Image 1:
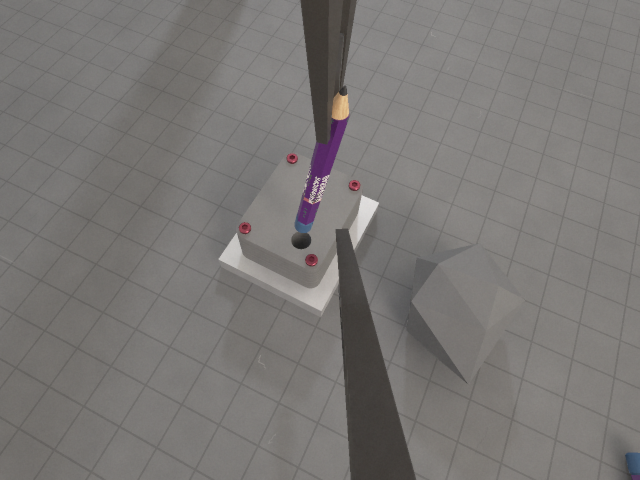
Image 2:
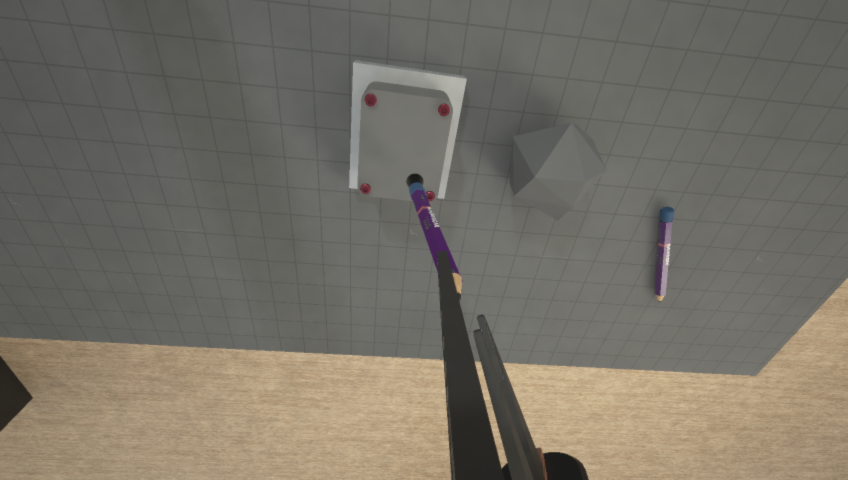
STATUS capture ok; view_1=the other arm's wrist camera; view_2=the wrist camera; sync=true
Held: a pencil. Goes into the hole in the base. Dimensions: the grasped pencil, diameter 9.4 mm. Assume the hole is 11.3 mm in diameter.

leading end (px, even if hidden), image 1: (302, 226)
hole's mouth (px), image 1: (301, 240)
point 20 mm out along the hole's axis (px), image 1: (300, 222)
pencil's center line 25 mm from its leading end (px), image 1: (309, 203)
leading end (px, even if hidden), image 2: (416, 189)
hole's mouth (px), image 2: (414, 181)
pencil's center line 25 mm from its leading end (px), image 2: (423, 207)
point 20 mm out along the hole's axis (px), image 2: (415, 195)
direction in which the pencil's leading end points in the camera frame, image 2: [-0.16, -0.53, 0.83]
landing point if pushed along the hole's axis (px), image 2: (415, 179)
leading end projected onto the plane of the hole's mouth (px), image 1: (303, 238)
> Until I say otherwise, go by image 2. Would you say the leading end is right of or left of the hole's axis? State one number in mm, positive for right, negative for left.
1
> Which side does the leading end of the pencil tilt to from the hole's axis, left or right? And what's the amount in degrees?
8.4° left
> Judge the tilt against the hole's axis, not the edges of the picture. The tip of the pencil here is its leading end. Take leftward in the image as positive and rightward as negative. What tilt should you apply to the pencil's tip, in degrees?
-8.4°
